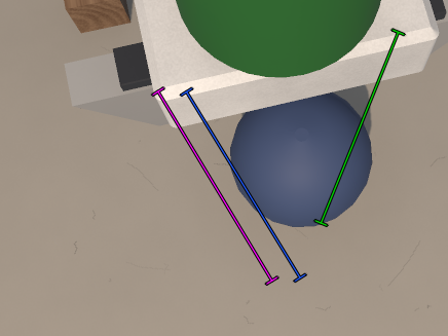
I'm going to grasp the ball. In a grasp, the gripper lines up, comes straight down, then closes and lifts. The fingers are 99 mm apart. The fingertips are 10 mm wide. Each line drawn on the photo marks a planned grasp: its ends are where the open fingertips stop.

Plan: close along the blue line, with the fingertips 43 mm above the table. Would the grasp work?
No.
